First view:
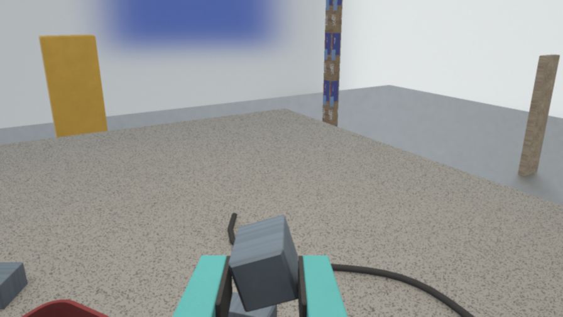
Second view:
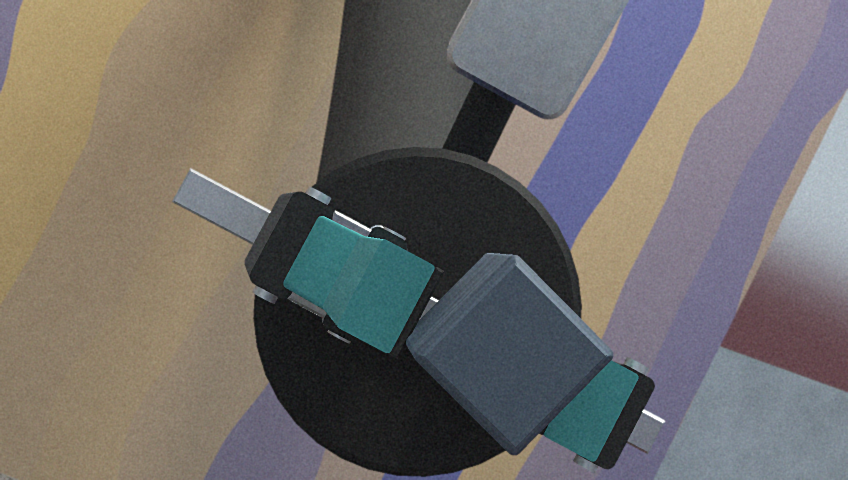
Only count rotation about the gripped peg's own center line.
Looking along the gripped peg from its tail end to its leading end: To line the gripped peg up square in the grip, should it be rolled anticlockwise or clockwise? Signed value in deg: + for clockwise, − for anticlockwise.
17

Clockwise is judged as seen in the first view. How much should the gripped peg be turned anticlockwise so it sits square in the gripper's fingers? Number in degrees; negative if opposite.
-17

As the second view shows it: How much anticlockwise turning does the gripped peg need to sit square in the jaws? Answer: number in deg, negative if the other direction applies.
17
